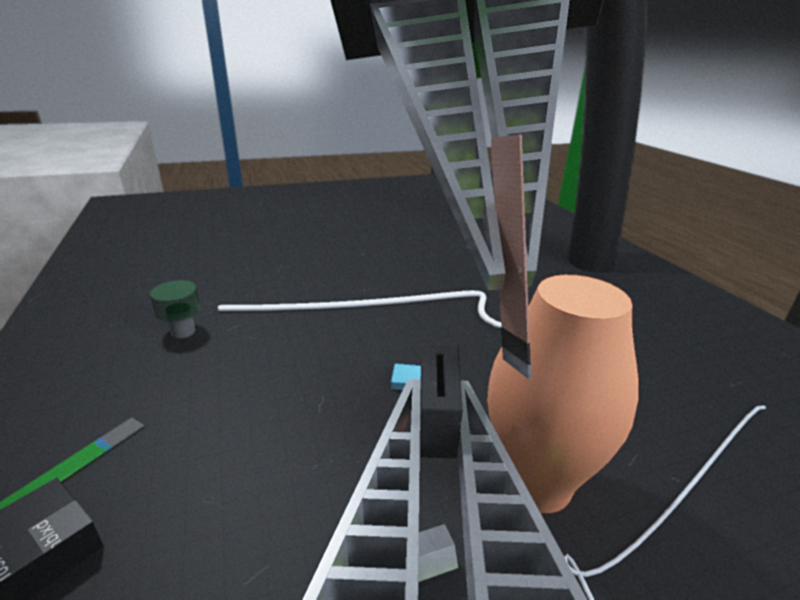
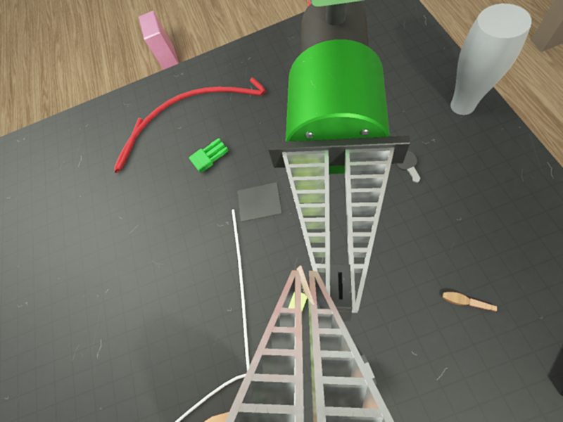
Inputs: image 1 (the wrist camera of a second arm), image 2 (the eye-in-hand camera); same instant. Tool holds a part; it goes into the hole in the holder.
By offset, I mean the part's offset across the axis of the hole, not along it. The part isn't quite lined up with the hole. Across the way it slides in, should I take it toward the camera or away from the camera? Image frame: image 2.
toward
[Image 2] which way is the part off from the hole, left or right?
left
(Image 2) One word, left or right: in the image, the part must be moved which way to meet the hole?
right
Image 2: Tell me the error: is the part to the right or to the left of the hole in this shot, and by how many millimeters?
To the left, 20.0 millimeters
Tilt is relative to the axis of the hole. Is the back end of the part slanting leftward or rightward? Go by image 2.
It slants rightward.
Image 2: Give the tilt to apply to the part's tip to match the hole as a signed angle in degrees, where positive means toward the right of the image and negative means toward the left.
+5.1°
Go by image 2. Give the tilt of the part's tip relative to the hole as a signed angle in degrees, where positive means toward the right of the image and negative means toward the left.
-5.1°
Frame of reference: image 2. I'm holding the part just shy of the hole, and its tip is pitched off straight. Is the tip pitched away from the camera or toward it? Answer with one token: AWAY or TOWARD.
AWAY
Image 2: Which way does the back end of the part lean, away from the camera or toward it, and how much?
Toward the camera, 23.4 degrees.
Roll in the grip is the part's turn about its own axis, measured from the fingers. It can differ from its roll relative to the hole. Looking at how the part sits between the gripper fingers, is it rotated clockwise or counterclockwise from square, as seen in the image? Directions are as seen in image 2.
Counterclockwise
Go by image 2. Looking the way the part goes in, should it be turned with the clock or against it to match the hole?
With it
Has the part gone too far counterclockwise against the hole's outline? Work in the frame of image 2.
Yes
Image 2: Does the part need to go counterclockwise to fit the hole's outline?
No
